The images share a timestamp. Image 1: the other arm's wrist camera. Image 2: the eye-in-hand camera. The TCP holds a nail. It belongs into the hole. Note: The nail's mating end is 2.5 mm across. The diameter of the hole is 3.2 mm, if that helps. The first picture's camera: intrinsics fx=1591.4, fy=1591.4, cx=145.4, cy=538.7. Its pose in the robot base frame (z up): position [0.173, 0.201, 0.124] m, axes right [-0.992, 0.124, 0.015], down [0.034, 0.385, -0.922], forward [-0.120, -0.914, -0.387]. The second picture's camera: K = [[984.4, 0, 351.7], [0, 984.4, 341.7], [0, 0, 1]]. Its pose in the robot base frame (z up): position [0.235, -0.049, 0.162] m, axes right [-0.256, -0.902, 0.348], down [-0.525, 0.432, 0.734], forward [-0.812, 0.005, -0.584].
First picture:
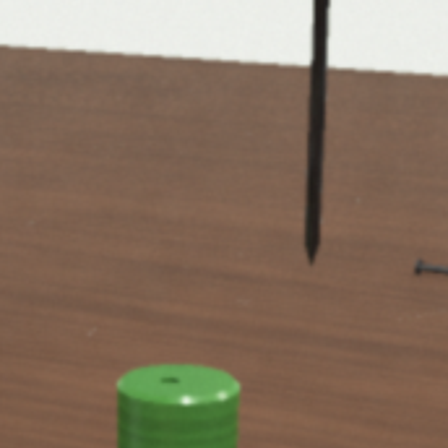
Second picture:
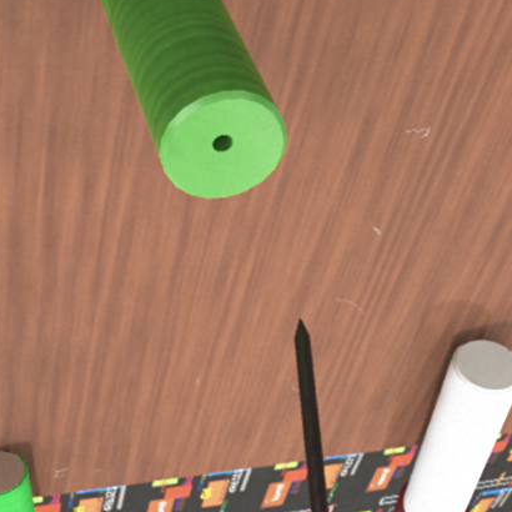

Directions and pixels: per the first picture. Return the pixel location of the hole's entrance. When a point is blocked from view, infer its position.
x=169, y=380
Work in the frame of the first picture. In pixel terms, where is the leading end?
x=311, y=264
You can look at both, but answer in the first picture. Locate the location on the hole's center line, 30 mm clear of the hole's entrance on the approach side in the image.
x=173, y=193
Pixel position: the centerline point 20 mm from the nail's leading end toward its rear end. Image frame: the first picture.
x=315, y=144
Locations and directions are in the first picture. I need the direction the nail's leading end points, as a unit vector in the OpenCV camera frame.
[0.03, 0.80, 0.60]
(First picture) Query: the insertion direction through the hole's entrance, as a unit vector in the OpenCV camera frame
[-0.01, 0.92, 0.39]
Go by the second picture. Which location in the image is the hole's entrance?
x=222, y=143
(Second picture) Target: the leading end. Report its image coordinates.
x=300, y=319
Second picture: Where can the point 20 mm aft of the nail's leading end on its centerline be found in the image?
x=311, y=425
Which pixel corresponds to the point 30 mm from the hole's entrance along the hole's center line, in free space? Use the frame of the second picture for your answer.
x=285, y=285
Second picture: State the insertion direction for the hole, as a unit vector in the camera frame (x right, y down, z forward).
[-0.35, -0.73, 0.58]
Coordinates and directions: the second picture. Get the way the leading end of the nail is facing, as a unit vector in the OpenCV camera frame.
[-0.11, -0.78, 0.62]
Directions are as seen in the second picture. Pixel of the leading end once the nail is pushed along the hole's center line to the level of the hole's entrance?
x=264, y=237
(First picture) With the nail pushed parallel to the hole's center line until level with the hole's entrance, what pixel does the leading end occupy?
x=304, y=379
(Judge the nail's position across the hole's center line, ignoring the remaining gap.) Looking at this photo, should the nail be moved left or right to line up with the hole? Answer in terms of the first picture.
It should be moved left.
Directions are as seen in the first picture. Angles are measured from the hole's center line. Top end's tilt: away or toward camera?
toward
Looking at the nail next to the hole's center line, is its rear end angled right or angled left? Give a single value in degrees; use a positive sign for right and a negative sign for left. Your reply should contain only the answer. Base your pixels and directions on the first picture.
-1
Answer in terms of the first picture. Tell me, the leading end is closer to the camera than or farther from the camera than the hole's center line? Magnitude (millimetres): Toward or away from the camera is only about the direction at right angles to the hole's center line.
3 mm farther
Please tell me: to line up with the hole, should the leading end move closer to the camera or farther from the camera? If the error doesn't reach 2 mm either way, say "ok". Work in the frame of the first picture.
closer
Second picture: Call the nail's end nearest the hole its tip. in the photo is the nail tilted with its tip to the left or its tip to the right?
right
